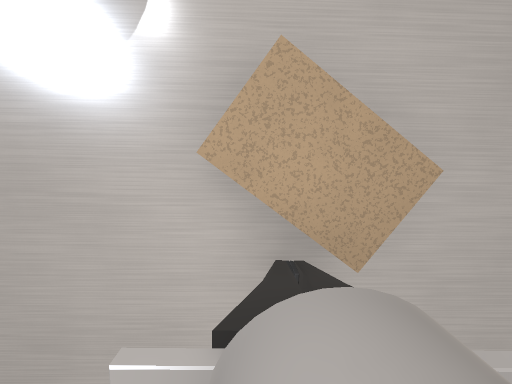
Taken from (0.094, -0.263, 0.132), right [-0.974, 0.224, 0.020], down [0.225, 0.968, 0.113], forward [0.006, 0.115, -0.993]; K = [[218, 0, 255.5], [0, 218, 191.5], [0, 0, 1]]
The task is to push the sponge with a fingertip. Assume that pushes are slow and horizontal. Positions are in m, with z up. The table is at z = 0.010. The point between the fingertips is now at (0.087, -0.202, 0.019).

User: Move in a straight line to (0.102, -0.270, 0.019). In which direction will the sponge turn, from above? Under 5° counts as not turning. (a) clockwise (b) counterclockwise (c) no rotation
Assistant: a

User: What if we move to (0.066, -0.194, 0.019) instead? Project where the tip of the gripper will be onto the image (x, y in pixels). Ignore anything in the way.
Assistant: (328, 278)

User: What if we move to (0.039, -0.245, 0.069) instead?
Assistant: (445, 186)

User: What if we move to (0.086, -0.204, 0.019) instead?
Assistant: (290, 269)

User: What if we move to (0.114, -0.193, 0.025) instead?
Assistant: (245, 306)
